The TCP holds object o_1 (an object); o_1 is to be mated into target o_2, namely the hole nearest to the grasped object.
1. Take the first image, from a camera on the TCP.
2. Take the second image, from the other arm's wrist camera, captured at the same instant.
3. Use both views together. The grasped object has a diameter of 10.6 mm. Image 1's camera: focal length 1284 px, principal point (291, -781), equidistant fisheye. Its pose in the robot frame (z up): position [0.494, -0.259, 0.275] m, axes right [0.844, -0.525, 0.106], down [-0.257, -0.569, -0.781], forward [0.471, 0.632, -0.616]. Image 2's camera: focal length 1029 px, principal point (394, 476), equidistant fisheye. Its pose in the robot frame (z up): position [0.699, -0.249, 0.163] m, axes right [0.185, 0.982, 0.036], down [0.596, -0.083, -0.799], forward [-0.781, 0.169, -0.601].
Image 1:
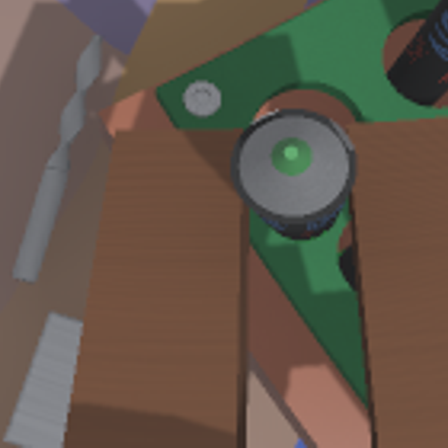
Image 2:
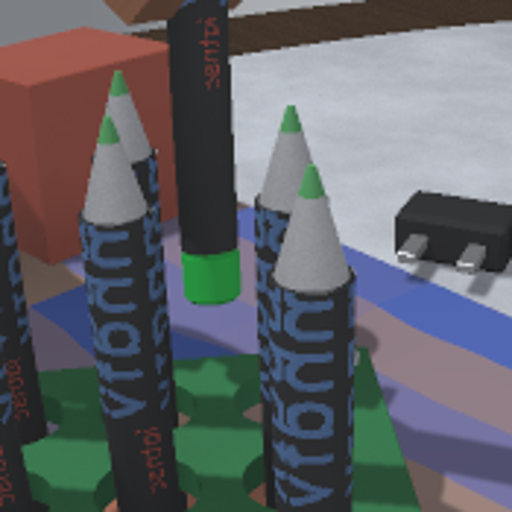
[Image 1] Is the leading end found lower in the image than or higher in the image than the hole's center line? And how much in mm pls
Lower, 15 mm

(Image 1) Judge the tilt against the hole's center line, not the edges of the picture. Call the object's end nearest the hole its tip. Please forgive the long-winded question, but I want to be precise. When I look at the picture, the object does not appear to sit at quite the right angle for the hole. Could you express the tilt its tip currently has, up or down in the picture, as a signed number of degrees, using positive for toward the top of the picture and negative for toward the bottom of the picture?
+5°

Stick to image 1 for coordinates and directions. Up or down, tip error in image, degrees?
Up 5°

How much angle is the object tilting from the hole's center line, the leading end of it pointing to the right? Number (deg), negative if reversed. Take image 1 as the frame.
+7

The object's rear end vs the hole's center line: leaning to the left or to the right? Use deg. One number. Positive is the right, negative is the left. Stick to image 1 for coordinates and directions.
-7
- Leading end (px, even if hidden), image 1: (301, 207)
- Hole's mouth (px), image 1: (309, 132)
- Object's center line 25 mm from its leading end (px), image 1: (300, 199)
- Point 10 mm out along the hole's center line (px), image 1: (317, 120)
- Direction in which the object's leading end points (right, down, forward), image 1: [0.02, 0.73, 0.69]
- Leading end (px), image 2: (213, 298)
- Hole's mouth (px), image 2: (282, 397)
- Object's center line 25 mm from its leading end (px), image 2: (204, 166)
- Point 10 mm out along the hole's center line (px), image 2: (280, 350)
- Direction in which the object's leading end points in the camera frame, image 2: [0.00, 0.88, 0.48]
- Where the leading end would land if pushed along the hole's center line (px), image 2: (218, 372)
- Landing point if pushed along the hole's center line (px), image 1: (290, 220)
